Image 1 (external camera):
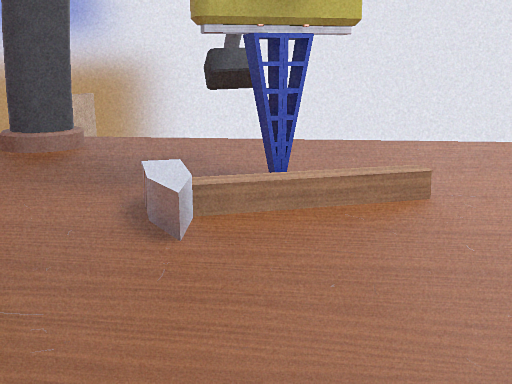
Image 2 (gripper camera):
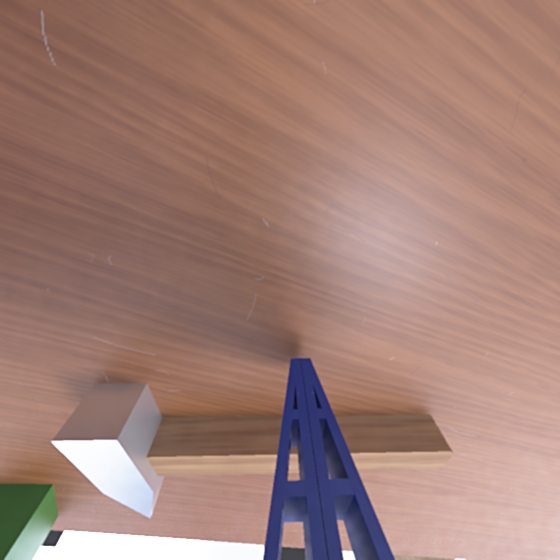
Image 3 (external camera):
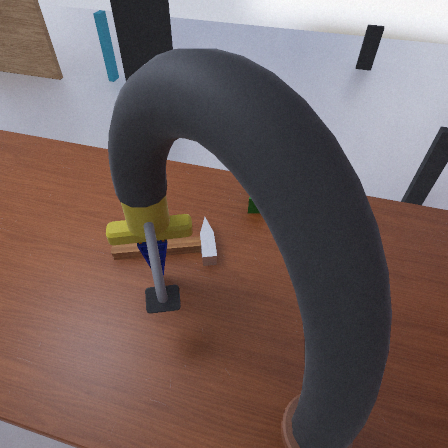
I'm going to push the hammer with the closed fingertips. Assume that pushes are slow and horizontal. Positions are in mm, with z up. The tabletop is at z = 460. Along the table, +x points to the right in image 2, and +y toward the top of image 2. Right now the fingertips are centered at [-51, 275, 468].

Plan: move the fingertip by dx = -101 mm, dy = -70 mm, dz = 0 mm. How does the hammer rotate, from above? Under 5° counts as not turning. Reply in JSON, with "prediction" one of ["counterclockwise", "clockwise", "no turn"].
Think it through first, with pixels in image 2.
The push goes from [299, 370] to [128, 450].
In image 2, it goes mostly left.
The center of mass is at [149, 449]. Projected to the push's height, it's at [153, 440].
The push's line passes through the center of mass.
Pushing left, through the center of mass, slides it with almost no turn.
Answer: {"prediction": "no turn"}
